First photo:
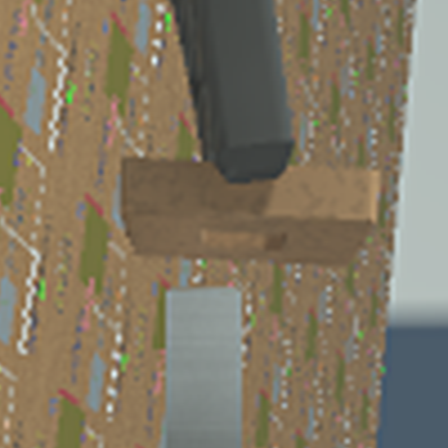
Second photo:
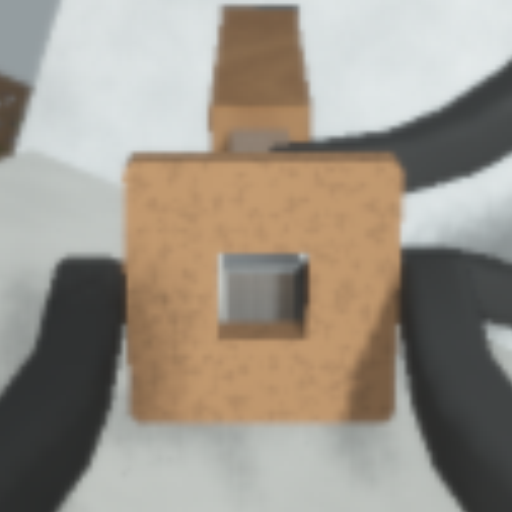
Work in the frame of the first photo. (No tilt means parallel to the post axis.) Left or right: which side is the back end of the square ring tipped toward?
Right
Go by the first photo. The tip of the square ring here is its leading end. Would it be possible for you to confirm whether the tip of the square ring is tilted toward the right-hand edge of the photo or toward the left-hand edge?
It is tilted toward the left-hand edge.
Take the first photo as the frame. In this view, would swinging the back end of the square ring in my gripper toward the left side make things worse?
No
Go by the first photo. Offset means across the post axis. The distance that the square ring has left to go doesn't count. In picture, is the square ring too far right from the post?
Yes
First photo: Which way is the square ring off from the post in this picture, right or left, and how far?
Right, 4.5 mm
